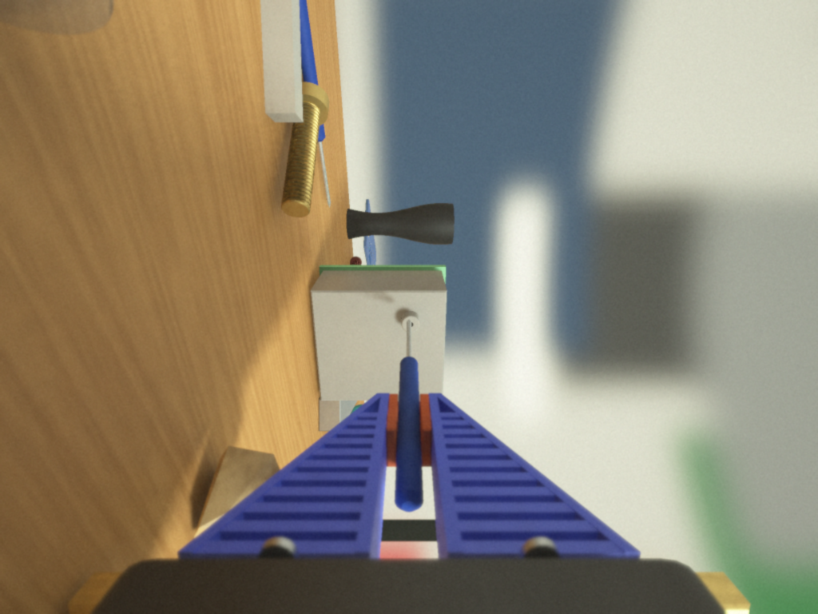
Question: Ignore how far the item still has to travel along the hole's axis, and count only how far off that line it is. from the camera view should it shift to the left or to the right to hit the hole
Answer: to the right
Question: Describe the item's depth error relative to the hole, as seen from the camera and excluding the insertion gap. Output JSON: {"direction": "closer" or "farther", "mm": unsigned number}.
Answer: {"direction": "closer", "mm": 5.4}
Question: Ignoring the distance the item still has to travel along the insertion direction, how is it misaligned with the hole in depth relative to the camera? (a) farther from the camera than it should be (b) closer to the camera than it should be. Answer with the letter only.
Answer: b
